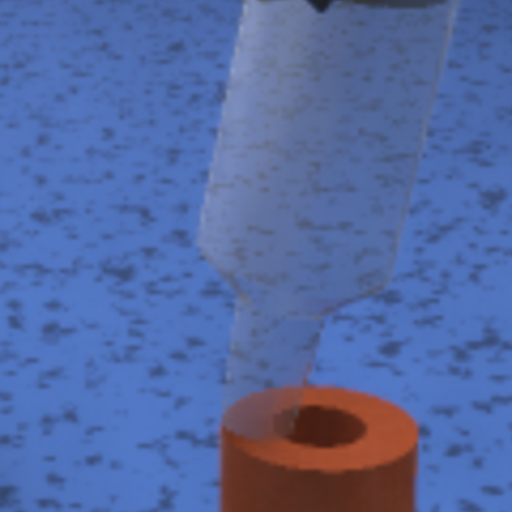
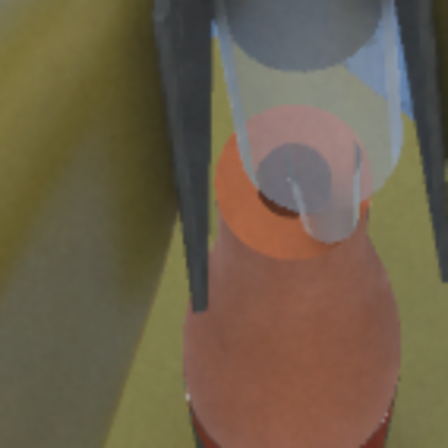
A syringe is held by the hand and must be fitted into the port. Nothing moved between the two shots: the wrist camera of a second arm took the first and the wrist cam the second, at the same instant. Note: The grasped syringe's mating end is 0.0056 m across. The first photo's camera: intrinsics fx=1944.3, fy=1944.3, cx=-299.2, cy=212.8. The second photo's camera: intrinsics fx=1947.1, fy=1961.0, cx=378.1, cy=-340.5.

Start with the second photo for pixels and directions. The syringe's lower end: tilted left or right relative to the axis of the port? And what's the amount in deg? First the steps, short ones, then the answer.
Lower end at [330, 215]
20 mm back along its center line: [313, 77]
If it were straight, that would be at [335, 120]
The difference has a component of 24.1 px left
At about 14.63 px/mm, that's 24.1 / 14.63 = 1.6 mm
Its upper end leans asin(1.6 / 20) = 5° that way, so its lower end points right
Answer: 5 degrees right

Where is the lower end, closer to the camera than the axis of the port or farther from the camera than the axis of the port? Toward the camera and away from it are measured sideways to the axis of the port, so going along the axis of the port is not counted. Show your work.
The second photo: lower end at [330, 215], port at [293, 180]
The first photo: lower end at [255, 424], port at [318, 426]
Let g be the gap along the axis, d the offset away from the second photo's camera, and s the offset to the right in the second photo
s ≈ 2.9 mm
In the second photo it looks -2.6 mm out along the axis: 0.32 g + 0.95 d - 0.03 s = -2.6
In the first photo it looks -0.1 mm out along the axis: 0.9 g - 0.21 d - 0.39 s = -0.1
Solving: g = 0.5 mm, d = -2.8 mm
Answer: Closer

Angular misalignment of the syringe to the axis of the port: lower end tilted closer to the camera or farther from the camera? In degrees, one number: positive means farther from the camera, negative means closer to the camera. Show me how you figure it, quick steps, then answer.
Lower end at [330, 215]
20 mm back along its center line: [313, 77]
If it were straight, that would be at [335, 120]
The difference has a component of 43.3 px farther from the camera
At about 14.08 px/mm, that's 43.3 / 14.08 = 3.1 mm
Its upper end leans asin(3.1 / 20) = 9° that way, so its lower end points closer to the camera
Answer: -9
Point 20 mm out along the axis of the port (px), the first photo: [326, 130]
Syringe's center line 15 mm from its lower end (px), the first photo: [303, 210]
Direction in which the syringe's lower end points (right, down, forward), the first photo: [-0.08, 0.92, 0.39]
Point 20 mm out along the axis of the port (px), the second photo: [294, 82]
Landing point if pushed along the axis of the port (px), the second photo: [330, 217]
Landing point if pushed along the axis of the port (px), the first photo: [255, 431]
